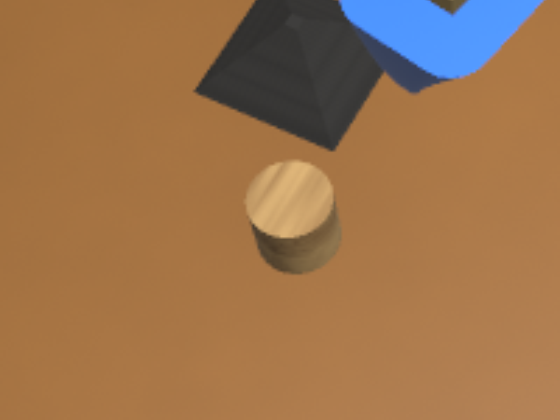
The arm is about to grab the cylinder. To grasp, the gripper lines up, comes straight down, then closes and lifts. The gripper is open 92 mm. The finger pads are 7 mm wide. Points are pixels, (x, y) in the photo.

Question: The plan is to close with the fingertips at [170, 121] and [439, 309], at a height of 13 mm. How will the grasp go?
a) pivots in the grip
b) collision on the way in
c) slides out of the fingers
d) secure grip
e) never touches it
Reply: d
